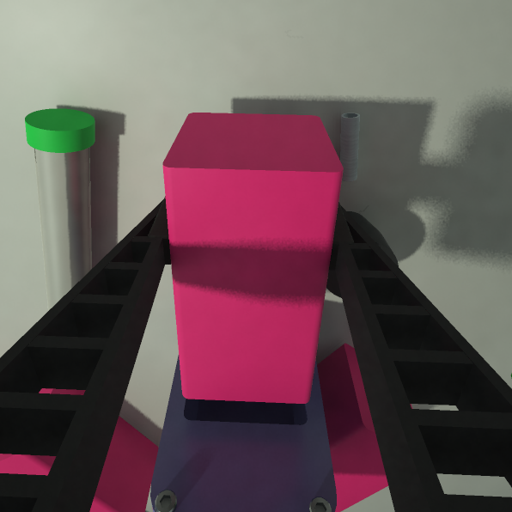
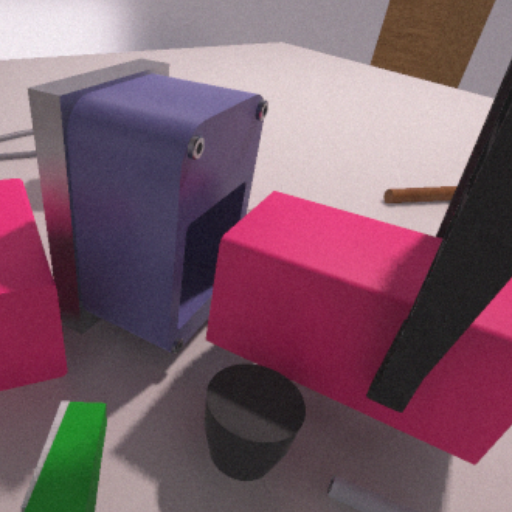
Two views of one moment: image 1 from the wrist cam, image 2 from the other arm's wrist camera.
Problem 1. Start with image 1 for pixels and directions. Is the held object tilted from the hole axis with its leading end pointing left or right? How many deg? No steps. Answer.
0°
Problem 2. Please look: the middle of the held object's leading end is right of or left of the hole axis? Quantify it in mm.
0 mm
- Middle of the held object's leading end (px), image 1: (247, 346)
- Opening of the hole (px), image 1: (246, 366)
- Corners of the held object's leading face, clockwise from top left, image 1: (198, 302), (298, 306), (311, 404), (180, 398)
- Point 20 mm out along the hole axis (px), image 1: (247, 329)
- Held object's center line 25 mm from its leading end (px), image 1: (248, 295)
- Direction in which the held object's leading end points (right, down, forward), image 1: [-0.02, 0.89, 0.45]
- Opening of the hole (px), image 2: (212, 255)
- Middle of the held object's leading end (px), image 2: (240, 265)
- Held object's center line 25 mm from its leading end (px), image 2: (310, 292)
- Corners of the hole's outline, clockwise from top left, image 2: (186, 226), (246, 179), (230, 276), (177, 331)
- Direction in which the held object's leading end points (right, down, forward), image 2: [-0.83, -0.38, 0.41]
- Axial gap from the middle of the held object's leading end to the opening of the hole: 11 mm
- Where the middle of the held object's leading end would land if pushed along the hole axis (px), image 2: (212, 255)
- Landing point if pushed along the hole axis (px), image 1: (246, 367)
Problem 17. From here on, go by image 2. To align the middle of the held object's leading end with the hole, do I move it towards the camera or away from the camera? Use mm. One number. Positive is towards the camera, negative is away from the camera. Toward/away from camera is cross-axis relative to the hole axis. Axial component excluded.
0
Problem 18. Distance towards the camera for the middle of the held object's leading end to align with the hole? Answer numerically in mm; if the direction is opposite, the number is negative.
0
